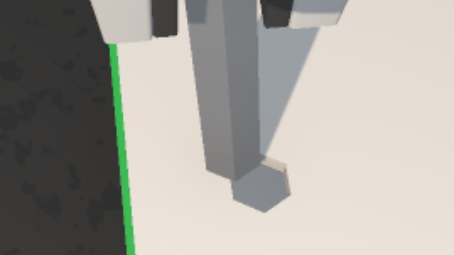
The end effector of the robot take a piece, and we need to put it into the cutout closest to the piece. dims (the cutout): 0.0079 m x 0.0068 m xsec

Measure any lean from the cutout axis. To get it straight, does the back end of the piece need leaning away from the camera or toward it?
Toward the camera
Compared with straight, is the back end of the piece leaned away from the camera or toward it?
Away from the camera
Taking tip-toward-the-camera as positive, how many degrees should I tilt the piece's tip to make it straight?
-2.4 degrees
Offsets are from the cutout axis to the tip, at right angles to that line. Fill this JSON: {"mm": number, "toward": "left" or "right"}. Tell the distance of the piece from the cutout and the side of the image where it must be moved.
{"mm": 3.8, "toward": "right"}
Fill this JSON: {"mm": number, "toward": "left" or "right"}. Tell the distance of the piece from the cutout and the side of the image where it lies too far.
{"mm": 3.8, "toward": "left"}
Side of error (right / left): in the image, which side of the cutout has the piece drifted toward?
Left
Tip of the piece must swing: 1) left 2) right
1
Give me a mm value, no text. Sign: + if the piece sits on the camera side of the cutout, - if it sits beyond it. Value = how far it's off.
-2.6
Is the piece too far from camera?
Yes
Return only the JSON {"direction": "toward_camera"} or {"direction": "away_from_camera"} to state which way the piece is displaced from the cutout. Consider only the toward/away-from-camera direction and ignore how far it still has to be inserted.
{"direction": "away_from_camera"}
